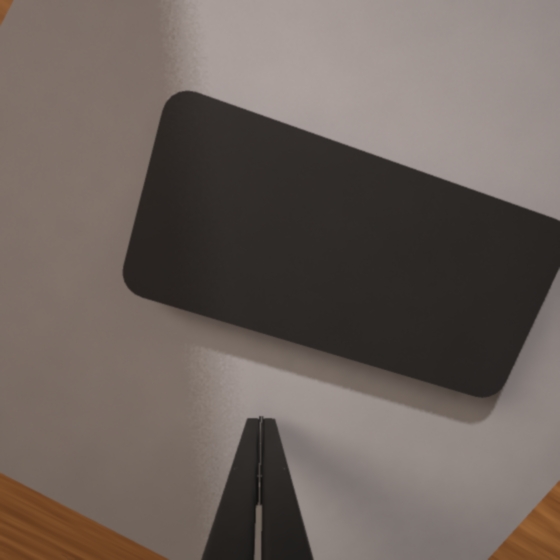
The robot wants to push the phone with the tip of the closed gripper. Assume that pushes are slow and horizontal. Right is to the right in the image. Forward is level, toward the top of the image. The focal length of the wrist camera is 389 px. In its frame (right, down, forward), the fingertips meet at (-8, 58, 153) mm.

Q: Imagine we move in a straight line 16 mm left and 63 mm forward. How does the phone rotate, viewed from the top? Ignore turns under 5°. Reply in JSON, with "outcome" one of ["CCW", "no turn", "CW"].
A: {"outcome": "CW"}
